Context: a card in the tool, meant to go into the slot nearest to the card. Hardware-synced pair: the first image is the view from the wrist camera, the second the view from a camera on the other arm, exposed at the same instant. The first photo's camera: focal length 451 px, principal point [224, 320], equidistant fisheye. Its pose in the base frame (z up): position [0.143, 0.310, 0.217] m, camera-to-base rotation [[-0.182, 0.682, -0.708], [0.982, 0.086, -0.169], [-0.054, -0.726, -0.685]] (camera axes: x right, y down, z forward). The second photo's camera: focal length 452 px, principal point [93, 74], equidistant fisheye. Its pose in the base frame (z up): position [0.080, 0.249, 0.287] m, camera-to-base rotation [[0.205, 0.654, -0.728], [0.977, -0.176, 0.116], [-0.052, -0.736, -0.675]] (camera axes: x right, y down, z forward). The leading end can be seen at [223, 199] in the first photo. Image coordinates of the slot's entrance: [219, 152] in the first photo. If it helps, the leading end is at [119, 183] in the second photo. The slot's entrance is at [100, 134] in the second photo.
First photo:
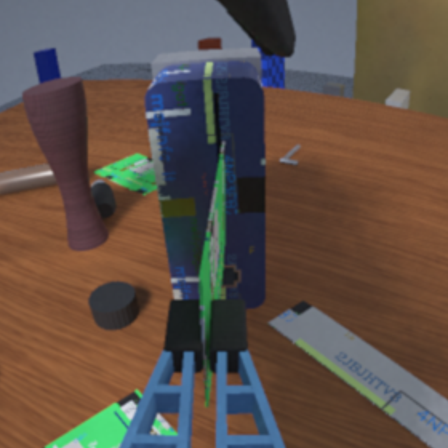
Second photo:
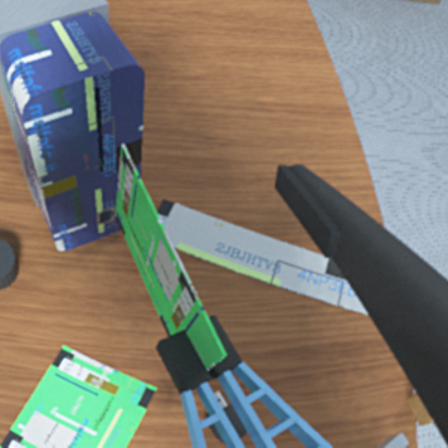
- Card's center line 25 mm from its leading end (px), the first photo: [219, 232]
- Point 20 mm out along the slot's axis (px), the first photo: [218, 171]
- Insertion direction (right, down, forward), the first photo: [0.00, -0.69, 0.73]
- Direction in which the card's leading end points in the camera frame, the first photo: [0.06, -0.70, 0.71]
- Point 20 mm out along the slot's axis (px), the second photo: [120, 170]
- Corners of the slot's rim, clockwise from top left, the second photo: [94, 88], [100, 87], [104, 171], [100, 173]
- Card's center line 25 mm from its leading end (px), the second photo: [141, 232]
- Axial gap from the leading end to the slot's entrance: 16.1 mm
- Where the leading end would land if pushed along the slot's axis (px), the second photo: [104, 156]
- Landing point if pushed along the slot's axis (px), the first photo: [223, 183]

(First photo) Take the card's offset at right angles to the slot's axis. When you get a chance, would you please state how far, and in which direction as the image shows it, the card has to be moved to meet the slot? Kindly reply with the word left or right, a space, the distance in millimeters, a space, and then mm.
left 2.2 mm

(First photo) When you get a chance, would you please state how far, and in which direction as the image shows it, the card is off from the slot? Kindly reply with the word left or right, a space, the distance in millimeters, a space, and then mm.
right 2.2 mm

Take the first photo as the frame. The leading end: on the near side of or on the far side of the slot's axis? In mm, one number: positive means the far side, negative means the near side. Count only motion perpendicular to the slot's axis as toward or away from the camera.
15.3

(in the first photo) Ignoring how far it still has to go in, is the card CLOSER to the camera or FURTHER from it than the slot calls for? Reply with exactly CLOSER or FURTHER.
FURTHER

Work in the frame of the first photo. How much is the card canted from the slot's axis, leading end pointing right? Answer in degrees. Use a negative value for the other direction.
4

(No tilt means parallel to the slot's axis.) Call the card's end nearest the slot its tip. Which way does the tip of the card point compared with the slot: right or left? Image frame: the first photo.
Right

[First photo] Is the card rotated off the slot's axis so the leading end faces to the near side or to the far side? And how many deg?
Near side, 2°

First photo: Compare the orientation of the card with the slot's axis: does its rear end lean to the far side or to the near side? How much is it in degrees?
Far side, 2°

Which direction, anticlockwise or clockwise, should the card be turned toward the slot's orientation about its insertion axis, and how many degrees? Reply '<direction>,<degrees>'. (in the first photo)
anticlockwise,3

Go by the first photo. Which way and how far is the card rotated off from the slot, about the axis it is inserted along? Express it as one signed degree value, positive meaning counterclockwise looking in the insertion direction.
-3°
